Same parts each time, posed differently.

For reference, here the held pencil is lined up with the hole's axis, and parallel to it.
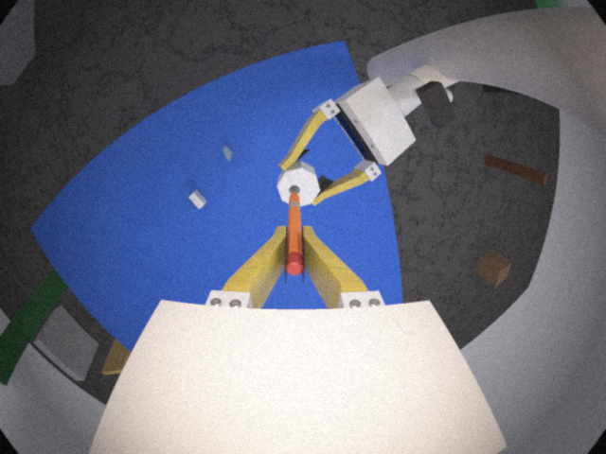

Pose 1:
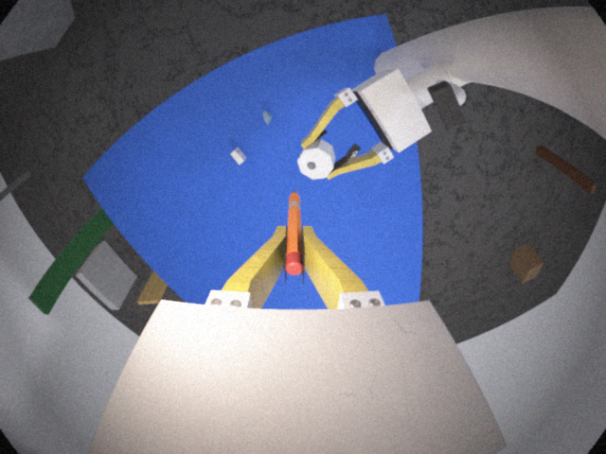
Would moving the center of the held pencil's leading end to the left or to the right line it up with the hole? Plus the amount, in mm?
Right, 7.9 mm

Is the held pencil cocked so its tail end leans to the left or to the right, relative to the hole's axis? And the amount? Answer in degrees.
Right, 9°

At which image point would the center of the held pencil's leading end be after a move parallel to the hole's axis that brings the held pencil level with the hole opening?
(304, 165)

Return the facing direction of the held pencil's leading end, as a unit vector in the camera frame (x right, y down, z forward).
[-0.03, -0.52, 0.85]

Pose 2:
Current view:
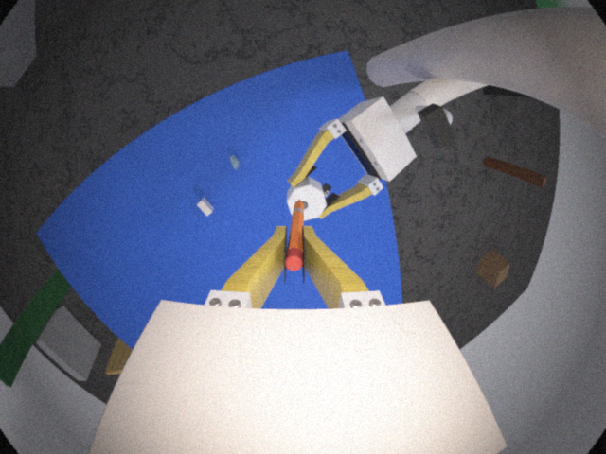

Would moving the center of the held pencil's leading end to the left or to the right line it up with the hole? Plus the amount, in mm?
Right, 3.5 mm

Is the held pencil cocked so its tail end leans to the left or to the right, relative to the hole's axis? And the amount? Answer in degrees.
Left, 2°

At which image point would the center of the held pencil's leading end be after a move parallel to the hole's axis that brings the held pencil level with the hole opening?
(299, 196)

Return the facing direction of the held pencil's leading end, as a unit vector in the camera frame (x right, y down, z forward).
[0.01, -0.42, 0.91]
